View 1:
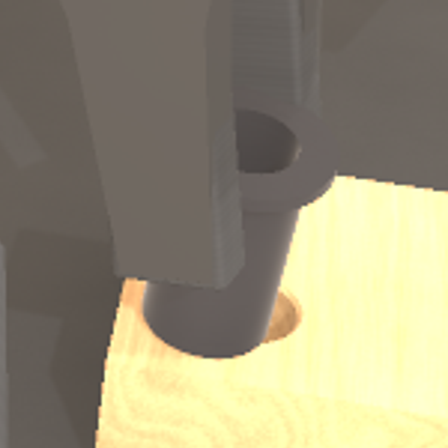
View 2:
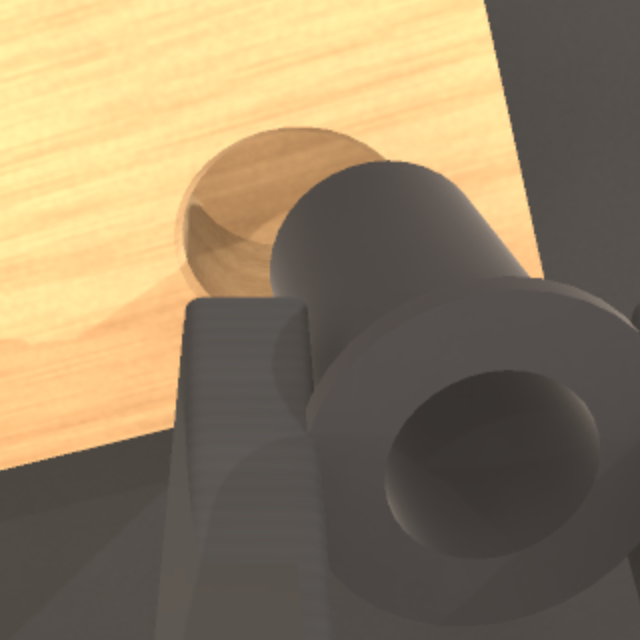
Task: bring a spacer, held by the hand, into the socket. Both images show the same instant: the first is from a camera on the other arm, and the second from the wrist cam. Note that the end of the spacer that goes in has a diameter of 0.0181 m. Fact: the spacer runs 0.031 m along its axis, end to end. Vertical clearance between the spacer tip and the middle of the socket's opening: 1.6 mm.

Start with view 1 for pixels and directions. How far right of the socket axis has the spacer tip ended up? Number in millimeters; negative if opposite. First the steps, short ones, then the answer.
Tip at (205, 314), socket at (232, 304)
Gap along the axis ≈ 1.6 mm
Pushed straight in, it lands at (203, 323)
Its miss has a component of 25.4 px left
Scale that way ≈ 7.1 px/mm
Offset = 25.4 / 7.1 = 3.6 mm
=> -3.6
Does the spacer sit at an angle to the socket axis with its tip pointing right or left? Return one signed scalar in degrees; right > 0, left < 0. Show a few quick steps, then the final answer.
Tip at (205, 314)
30 mm back along its center line: (246, 147)
If it were straight, that would be at (233, 127)
The difference has a component of 15.6 px right
At about 7.61 px/mm, that's 15.6 / 7.61 = 2.0 mm
Its rear end leans asin(2.0 / 30) = 4° that way, so its tip points left
=> -4
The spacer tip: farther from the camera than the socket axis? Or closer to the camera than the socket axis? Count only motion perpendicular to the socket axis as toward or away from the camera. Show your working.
View 1: tip at (205, 314), socket at (232, 304)
View 2: tip at (377, 263), socket at (295, 237)
Let g be the gap along the axis, d the offset away from view 1's camera, and s the offset to the right in view 1
s ≈ -3.6 mm
In view 1 it looks -2.0 mm out along the axis: 0.84 g + 0.54 d = -2.0
In view 2 it looks 6.5 mm across the axis (right is positive): -0.99 d - 0.16 s = 6.5
Solving: g = 1.5 mm, d = -6.0 mm
=> closer
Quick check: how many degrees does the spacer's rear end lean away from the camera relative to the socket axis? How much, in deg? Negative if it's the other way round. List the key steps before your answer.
If it were straight, the spacer would be seen about 57° from end-on
It's seen about 49° from end-on
Its rear end leans 57 - 49 = 8° closer to the camera, so its tip points farther from the camera
=> -8
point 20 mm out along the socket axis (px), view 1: (251, 184)
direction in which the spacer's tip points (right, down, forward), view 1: [-0.11, 0.78, 0.62]
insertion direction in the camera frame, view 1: [-0.07, 0.86, 0.50]
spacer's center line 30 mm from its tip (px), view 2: (487, 457)
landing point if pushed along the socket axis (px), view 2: (375, 254)
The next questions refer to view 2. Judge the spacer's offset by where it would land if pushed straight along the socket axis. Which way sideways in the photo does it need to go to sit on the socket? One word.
left
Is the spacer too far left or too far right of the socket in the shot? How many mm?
Right, 6.4 mm
